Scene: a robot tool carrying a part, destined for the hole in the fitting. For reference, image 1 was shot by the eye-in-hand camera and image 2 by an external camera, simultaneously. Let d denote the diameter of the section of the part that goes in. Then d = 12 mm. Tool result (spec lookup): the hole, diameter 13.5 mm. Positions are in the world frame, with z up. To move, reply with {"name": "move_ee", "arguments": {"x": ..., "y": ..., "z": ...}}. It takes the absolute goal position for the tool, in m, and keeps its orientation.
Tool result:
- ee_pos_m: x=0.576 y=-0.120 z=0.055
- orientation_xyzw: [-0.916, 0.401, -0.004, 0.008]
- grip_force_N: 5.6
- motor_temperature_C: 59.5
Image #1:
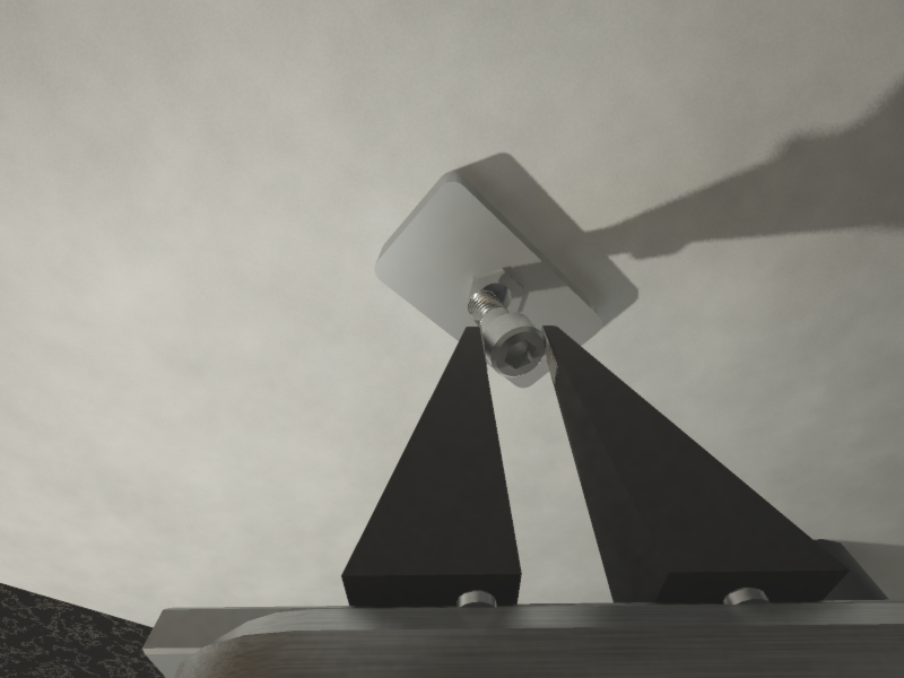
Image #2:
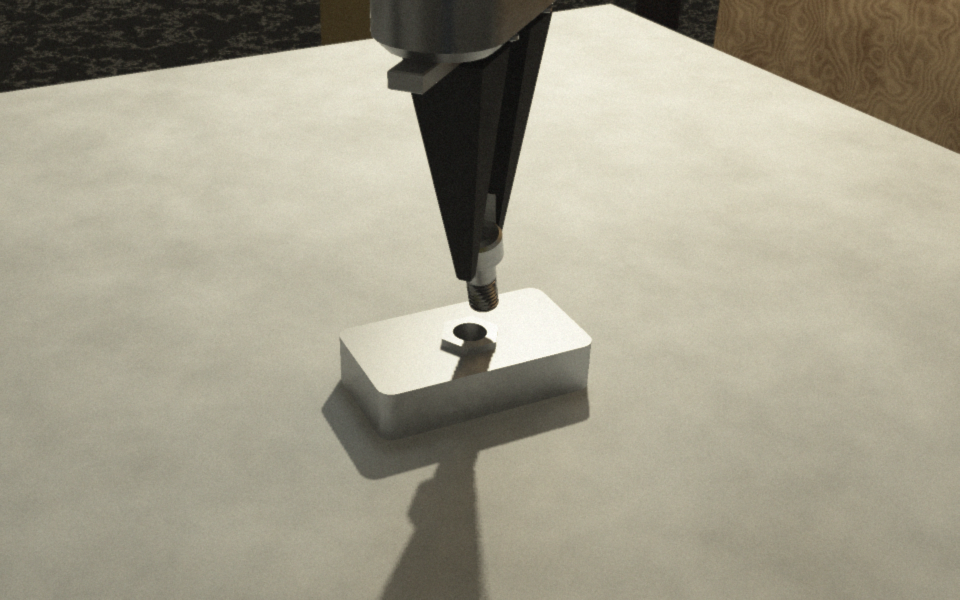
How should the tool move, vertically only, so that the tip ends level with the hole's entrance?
{"name": "move_ee", "arguments": {"x": 0.576, "y": -0.120, "z": 0.044}}
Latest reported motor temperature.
59.5 C
